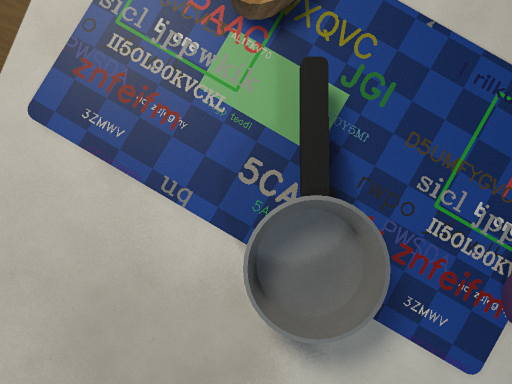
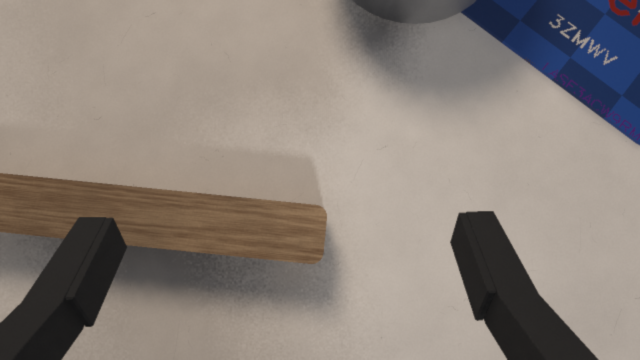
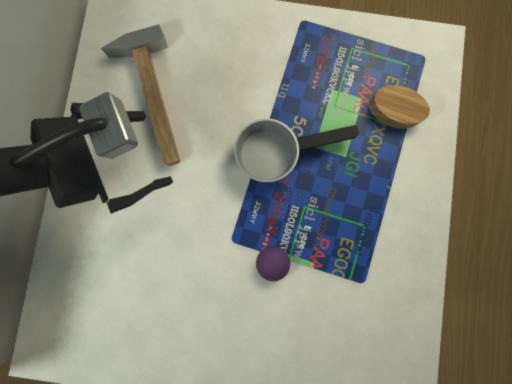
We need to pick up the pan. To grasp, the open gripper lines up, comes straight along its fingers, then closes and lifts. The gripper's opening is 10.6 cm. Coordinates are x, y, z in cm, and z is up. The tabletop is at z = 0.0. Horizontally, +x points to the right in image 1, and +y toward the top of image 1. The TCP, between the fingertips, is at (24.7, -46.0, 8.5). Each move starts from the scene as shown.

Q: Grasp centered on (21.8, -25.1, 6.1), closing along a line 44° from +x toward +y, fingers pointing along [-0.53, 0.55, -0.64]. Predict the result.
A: The fingers miss it, and close on air.

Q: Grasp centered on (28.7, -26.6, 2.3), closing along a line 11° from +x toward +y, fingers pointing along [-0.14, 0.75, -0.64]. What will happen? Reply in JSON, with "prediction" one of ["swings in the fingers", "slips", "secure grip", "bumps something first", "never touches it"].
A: {"prediction": "bumps something first"}

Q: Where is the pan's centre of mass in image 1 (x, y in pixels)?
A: (311, 252)
